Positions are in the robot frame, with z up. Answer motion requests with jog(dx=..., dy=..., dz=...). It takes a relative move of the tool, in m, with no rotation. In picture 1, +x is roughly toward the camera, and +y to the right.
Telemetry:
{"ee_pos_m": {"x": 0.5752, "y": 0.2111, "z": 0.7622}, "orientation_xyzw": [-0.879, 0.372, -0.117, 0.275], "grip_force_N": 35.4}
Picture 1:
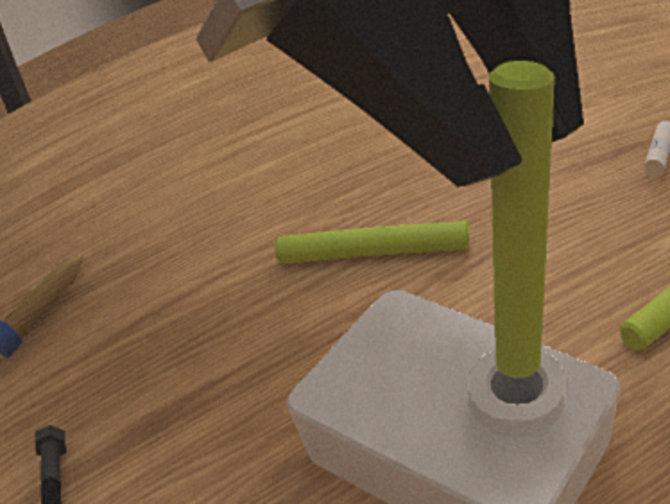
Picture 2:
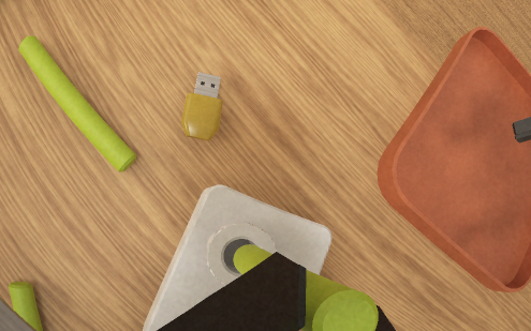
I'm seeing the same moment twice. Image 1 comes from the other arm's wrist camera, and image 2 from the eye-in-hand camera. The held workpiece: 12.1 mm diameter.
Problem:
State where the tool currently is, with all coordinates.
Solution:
{"x": 0.5752, "y": 0.2111, "z": 0.7622}
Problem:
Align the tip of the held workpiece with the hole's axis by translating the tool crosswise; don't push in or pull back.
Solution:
jog(dx=-0.0008, dy=-0.0002, dz=0.0000)
